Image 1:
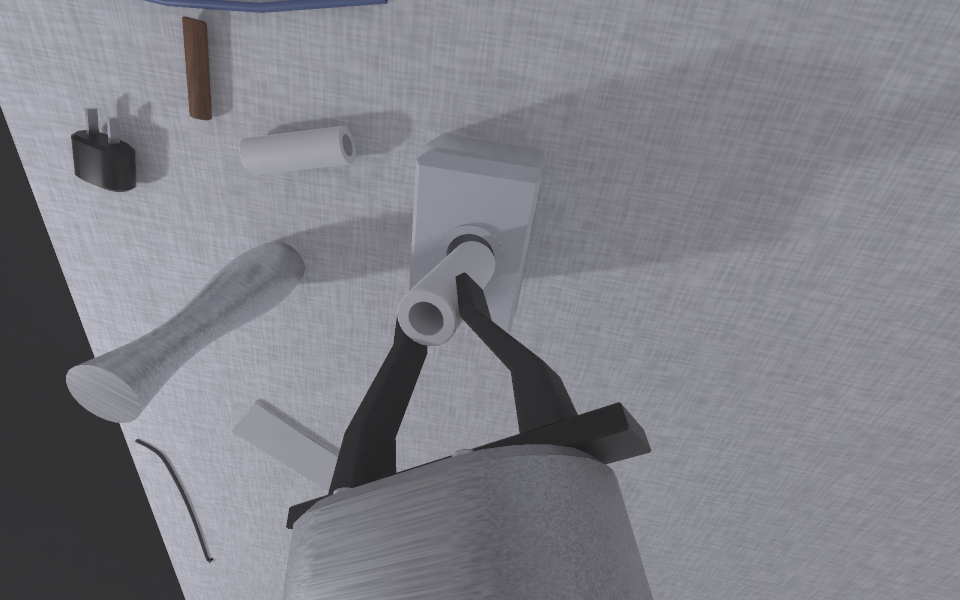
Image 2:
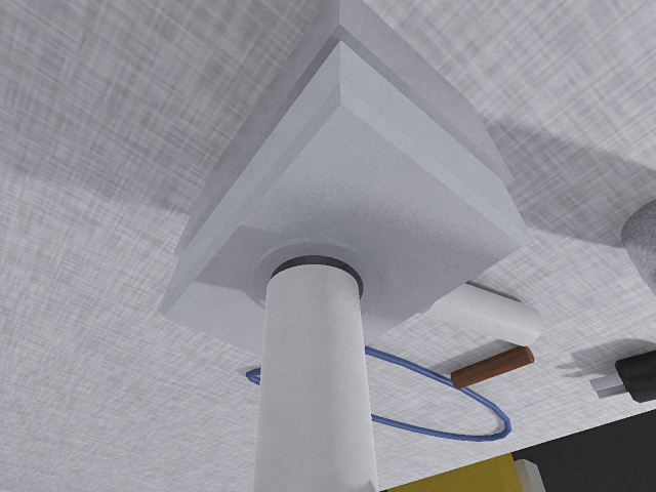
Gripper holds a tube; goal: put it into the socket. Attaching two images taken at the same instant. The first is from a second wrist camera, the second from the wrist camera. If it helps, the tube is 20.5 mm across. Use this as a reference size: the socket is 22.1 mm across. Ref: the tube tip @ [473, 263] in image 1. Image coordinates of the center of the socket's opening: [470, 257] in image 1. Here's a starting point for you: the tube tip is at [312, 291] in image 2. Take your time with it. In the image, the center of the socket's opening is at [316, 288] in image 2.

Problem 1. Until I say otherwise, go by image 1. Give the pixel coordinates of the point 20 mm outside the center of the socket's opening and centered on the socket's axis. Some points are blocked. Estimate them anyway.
[463, 275]
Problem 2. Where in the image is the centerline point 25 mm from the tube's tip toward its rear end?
[457, 281]
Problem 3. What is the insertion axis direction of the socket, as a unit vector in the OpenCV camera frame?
[0.11, -0.47, 0.88]
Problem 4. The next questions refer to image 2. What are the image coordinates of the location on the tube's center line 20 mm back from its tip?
[314, 379]
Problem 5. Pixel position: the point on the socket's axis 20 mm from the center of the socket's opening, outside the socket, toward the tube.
[310, 366]
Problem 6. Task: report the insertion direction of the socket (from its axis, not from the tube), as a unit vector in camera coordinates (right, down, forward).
[0.04, -0.68, 0.73]
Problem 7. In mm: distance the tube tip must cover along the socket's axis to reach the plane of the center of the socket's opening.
3 mm
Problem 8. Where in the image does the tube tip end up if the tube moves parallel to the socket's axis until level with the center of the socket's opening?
[313, 281]
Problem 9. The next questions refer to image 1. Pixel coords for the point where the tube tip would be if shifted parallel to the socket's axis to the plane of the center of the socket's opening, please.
[473, 260]
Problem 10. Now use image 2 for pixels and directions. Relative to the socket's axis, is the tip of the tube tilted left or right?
left
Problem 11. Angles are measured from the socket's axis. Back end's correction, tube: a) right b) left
b
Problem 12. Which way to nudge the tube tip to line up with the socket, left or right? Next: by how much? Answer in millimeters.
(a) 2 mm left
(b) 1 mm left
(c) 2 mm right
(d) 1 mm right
d
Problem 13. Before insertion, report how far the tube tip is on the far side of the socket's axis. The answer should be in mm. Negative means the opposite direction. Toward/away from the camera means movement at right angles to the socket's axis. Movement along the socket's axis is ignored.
-2
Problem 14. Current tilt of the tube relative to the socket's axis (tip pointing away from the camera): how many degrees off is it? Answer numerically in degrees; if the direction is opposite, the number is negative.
-8
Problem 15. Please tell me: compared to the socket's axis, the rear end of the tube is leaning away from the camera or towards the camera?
away
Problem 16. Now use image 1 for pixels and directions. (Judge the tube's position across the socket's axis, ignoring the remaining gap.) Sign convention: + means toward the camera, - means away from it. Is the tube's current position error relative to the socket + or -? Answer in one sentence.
The error is -.
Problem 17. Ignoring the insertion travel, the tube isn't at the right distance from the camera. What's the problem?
It's too far from the camera.
